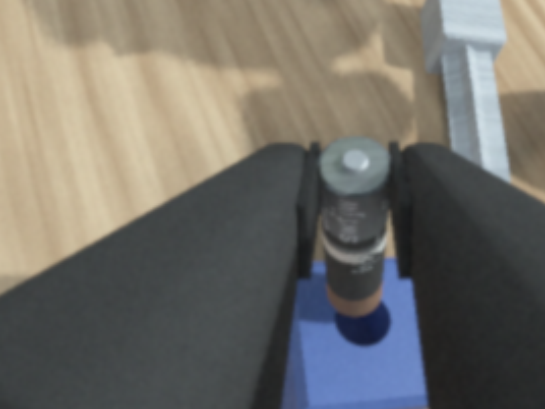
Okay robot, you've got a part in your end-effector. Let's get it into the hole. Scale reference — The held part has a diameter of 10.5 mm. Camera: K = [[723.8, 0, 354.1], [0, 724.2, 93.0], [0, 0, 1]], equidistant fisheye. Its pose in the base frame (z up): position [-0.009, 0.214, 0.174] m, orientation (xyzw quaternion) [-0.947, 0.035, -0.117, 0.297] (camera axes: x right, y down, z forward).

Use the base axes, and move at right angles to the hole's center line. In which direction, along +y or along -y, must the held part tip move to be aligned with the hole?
-y
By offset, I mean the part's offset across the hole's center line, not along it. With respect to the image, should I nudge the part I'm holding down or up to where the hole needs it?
down
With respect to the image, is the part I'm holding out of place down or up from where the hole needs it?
up
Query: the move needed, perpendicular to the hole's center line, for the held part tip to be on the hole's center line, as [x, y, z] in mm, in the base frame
[2.2, -4.1, 0.0]
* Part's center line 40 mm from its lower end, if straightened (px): (411, 197)
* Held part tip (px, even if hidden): (354, 291)
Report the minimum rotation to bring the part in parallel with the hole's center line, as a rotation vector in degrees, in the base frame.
[5, 11, 0]
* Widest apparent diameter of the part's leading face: 53 px
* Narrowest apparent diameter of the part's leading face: 48 px
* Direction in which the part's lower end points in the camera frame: [0.00, 0.63, 0.77]
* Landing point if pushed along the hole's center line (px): (349, 300)
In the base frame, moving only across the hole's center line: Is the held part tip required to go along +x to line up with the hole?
Yes
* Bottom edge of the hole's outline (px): (363, 346)
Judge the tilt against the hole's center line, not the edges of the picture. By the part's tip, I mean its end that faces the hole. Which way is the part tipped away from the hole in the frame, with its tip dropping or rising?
dropping
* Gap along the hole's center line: 5.2 mm
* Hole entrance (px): (362, 319)
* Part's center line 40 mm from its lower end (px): (354, 180)
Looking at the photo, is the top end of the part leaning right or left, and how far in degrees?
Left, 11.6°
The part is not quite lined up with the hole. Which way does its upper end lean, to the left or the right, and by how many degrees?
To the left, 11.6°
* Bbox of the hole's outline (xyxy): [334, 292, 391, 346]
